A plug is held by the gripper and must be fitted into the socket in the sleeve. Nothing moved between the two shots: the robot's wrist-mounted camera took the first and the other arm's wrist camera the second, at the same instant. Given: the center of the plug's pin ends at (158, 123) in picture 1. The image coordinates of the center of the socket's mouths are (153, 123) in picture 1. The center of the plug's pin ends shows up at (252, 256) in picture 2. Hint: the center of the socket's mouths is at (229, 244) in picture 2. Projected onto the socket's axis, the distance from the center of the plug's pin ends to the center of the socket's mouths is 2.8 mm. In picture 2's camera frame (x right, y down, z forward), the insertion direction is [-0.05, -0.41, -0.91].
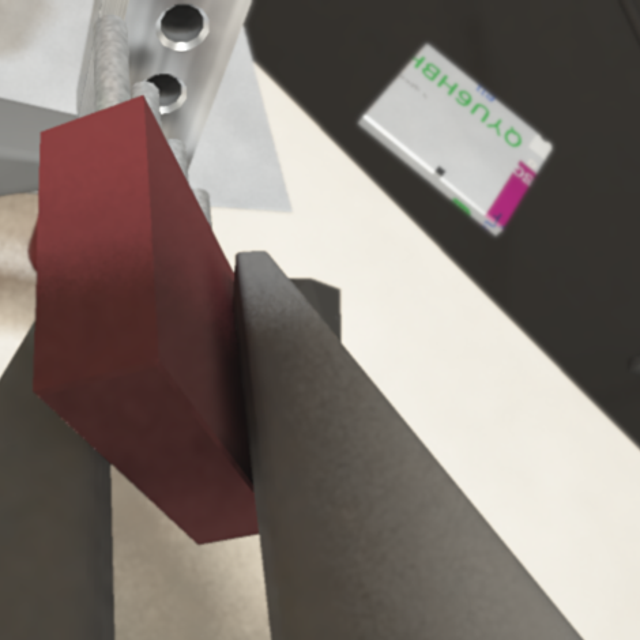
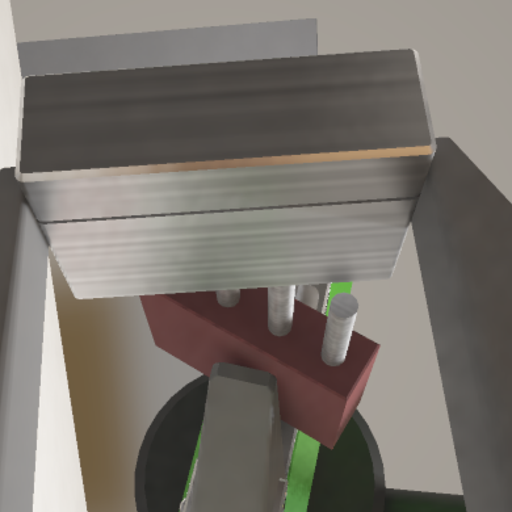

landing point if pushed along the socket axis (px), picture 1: (156, 104)
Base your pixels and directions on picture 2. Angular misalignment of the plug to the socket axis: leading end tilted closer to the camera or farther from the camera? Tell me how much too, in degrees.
farther, 0.3°
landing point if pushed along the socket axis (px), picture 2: (252, 244)
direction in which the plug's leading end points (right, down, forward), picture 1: [-0.04, -0.87, 0.48]
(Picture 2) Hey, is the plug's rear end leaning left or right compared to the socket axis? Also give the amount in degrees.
right, 0.4°
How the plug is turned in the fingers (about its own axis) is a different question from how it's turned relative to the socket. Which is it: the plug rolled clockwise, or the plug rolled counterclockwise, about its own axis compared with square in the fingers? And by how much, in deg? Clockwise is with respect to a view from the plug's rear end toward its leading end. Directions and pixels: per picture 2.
counterclockwise, 18.5°
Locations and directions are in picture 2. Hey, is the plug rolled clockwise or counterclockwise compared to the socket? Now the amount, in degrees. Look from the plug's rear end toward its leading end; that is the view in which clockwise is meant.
counterclockwise, 35.4°
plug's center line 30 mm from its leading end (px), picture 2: (254, 350)
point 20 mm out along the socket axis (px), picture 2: (233, 315)
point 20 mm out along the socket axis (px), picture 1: (163, 270)
